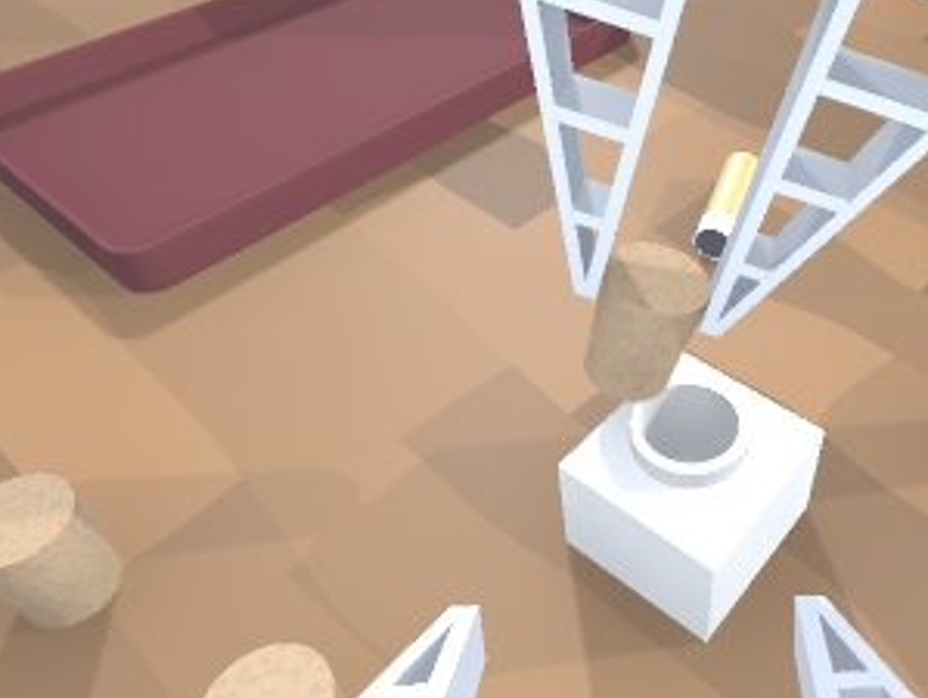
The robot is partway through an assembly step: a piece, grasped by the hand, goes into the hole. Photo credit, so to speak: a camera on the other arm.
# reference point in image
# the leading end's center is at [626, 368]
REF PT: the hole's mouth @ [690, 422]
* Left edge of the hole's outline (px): [640, 421]
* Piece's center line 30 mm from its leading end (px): [658, 277]
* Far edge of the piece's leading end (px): [627, 339]
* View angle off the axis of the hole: 38°
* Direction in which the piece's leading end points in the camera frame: [-0.29, 0.73, 0.62]

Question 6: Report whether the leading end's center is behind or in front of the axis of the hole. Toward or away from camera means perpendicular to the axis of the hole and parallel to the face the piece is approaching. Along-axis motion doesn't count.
Behind

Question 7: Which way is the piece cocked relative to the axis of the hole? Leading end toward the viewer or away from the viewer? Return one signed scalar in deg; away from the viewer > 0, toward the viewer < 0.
-3

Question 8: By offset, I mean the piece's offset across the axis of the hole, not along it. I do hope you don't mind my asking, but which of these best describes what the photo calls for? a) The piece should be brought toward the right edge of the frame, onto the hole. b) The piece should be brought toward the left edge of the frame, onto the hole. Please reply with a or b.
a

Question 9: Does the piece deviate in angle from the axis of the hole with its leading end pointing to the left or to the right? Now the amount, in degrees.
Left, 15°

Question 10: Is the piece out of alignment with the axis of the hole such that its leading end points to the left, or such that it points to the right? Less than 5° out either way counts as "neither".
Left
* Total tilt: 15°
